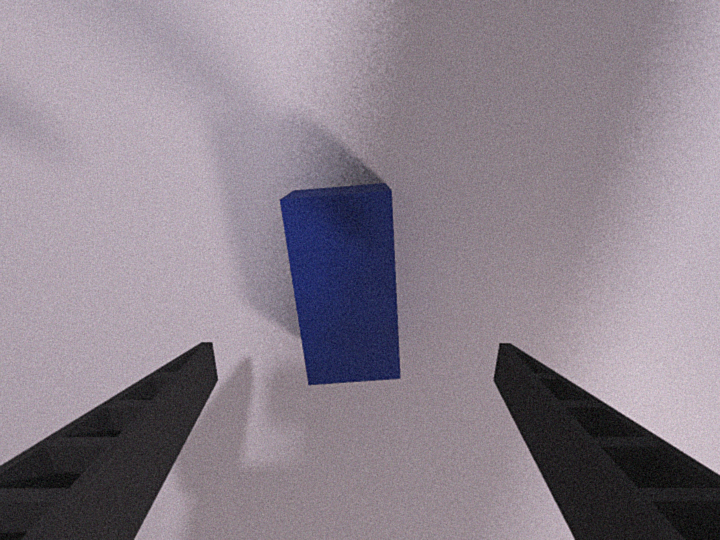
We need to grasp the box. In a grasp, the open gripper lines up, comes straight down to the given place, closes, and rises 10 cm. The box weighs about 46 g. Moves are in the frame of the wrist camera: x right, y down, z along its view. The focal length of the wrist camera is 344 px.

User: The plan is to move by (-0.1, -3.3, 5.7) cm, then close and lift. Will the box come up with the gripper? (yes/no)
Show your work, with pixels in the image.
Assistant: Open fingertips: (257, 271) and (452, 272)
Their height above the table: 1.7 cm
Way in: clear.
The fingers overlap it by 2.0 cm from their tips.
Width at the pads: 5.0 cm
Once gripped, the pads press on it head-on.
Weight: about 46 g
Center of mass: (346, 284), 0.7 cm horizontally from the middle of where it's gripped
The pads can hold that.
Answer: yes
